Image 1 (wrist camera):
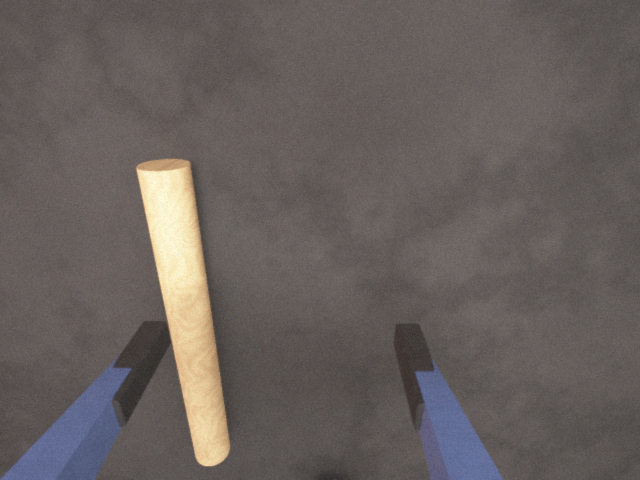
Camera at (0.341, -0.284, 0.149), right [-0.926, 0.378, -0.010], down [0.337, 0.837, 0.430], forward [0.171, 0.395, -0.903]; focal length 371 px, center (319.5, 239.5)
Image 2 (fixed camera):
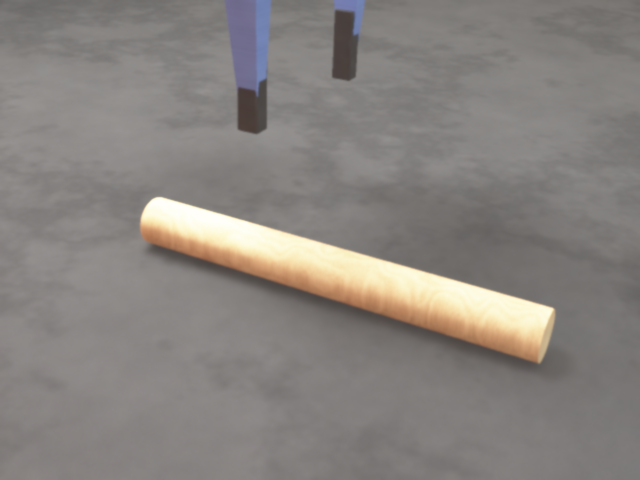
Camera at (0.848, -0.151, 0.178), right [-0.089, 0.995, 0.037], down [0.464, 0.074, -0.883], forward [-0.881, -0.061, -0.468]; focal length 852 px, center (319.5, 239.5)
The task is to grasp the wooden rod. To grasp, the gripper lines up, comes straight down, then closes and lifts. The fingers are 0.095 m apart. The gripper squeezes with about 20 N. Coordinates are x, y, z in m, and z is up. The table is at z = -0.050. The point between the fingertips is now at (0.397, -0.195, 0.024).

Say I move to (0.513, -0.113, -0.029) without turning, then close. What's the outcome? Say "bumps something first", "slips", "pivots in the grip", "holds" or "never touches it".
slips

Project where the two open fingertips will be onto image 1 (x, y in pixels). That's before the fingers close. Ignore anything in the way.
(119, 419) and (255, 420)

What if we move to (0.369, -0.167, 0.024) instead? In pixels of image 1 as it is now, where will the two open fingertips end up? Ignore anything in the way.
(257, 361) and (474, 363)

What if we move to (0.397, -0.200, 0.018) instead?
(169, 314) and (388, 316)
